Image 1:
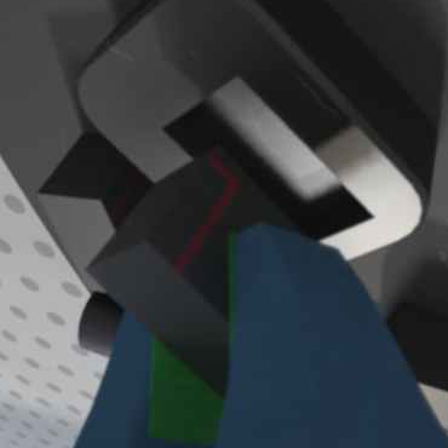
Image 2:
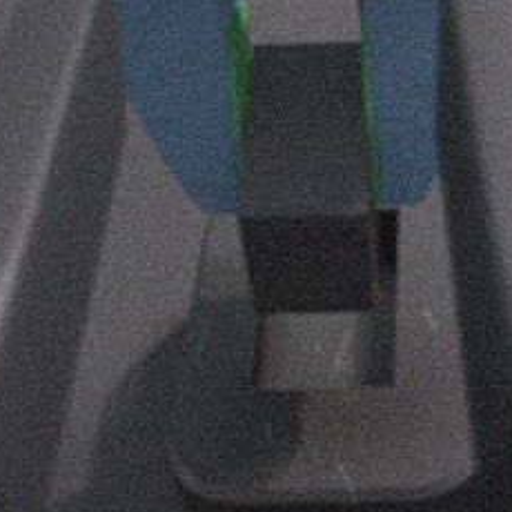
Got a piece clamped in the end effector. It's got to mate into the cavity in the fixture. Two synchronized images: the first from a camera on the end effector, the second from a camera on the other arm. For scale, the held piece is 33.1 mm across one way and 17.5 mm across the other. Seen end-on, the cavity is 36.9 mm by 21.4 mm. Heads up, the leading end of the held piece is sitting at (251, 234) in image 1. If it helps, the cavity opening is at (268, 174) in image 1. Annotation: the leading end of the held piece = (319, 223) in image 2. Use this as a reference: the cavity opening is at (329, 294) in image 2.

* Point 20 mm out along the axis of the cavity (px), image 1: (233, 255)
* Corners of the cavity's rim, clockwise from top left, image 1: (161, 128), (238, 76), (375, 217), (292, 252)
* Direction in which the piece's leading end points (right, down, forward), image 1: [0.39, -0.48, 0.79]
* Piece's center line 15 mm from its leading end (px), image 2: (310, 158)
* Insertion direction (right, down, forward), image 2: [0.12, 0.78, 0.62]
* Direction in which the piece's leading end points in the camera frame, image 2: [0.08, 0.71, 0.70]
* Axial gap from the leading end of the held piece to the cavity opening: 13.8 mm
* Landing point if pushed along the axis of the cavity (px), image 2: (329, 285)
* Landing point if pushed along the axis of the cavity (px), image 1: (274, 180)

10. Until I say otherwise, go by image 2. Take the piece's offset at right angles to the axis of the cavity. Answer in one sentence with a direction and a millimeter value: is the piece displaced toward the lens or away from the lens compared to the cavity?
It is displaced 1.7 mm away from the lens.

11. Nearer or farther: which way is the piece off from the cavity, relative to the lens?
Farther

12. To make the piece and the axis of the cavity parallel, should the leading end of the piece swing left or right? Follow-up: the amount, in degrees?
1° right

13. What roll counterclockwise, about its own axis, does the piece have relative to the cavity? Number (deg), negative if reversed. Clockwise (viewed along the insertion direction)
1

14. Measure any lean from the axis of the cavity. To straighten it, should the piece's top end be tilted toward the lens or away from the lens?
Away from the lens, 6 degrees.

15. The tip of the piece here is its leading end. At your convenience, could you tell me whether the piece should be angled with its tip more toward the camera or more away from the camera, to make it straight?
Toward

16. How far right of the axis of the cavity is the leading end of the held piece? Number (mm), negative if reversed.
0.3

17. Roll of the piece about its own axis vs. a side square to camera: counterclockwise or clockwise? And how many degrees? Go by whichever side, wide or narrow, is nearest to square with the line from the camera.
8° clockwise

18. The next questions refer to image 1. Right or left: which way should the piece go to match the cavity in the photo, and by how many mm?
Left, 1.5 mm
